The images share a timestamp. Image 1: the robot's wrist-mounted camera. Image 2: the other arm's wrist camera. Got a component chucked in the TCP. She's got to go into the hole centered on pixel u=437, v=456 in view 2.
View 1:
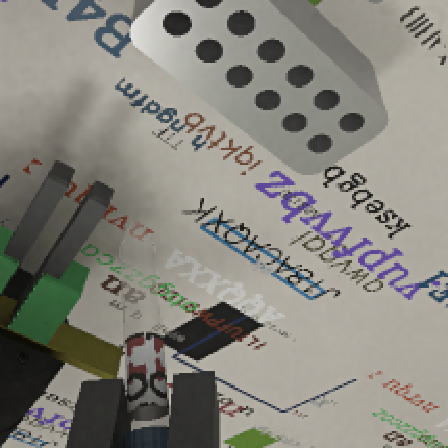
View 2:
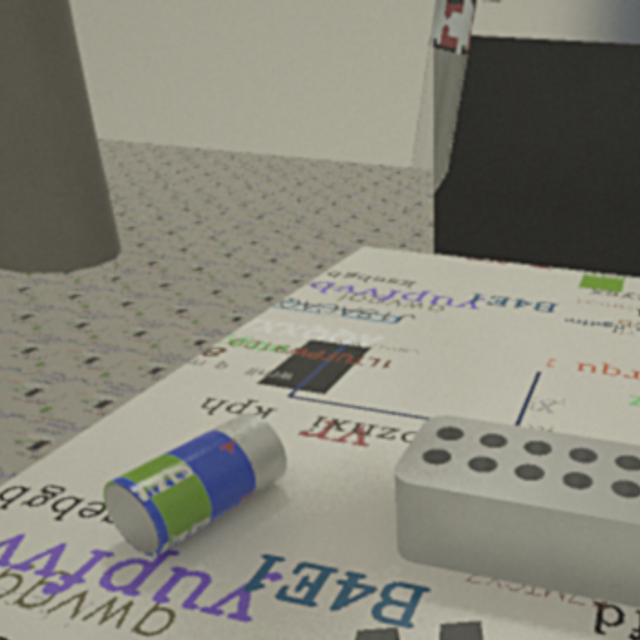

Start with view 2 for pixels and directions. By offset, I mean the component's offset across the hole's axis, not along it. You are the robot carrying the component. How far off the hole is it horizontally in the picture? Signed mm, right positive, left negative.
-3.5 mm
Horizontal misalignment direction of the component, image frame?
left
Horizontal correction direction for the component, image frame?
right
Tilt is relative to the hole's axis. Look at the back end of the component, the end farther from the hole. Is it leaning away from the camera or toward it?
Toward it
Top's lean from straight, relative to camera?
3.1° toward the camera.
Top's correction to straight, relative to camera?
3.1° away from the camera.
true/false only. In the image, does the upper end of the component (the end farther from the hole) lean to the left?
false
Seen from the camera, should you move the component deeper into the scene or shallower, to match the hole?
Deeper
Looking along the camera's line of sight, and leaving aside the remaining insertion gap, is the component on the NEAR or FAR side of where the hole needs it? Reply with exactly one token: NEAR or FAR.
NEAR
